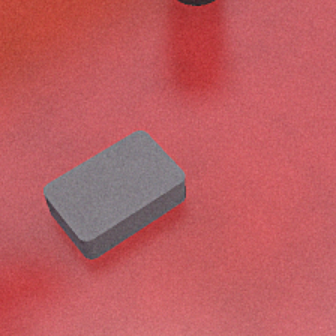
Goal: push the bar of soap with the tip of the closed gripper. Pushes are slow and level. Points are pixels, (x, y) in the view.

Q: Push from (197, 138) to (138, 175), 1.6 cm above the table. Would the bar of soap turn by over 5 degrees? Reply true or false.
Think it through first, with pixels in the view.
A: In the view, it goes mostly left.
The center of mass is at (116, 193).
The push's line passes through the center of mass.
Pushing left, through the center of mass, slides it with almost no turn.
Answer: false
